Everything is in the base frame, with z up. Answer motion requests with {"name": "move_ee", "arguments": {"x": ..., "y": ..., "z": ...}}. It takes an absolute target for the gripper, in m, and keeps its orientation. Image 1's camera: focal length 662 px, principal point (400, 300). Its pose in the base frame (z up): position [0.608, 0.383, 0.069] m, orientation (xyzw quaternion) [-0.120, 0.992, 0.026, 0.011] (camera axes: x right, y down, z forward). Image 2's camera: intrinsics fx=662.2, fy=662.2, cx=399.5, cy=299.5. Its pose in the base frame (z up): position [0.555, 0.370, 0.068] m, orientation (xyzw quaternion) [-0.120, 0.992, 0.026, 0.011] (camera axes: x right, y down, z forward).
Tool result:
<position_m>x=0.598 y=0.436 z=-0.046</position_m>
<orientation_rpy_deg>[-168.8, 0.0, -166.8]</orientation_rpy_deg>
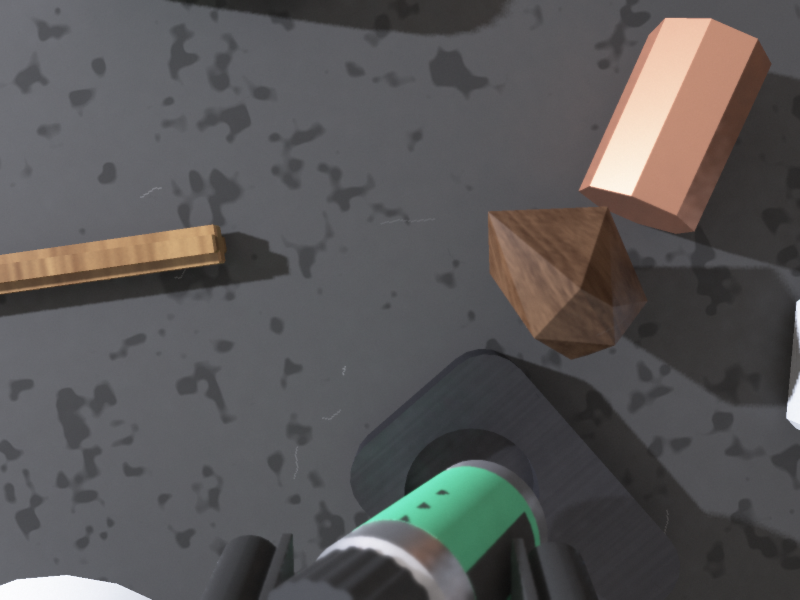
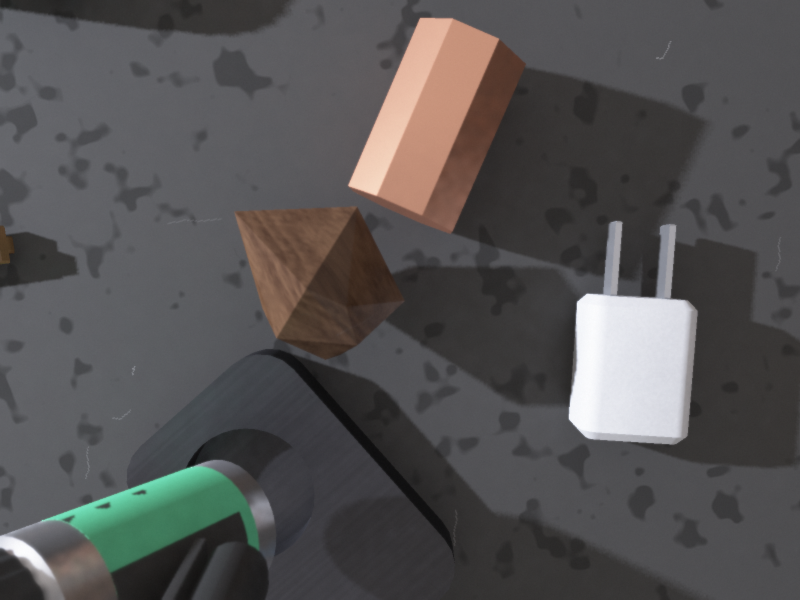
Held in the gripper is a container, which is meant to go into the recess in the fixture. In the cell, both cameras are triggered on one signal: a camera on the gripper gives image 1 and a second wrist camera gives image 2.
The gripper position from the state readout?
x=0.598 y=0.436 z=-0.046
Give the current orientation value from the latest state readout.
[-168.8, 0.0, -166.8]
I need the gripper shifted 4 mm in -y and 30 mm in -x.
{"name": "move_ee", "arguments": {"x": 0.568, "y": 0.432, "z": -0.046}}
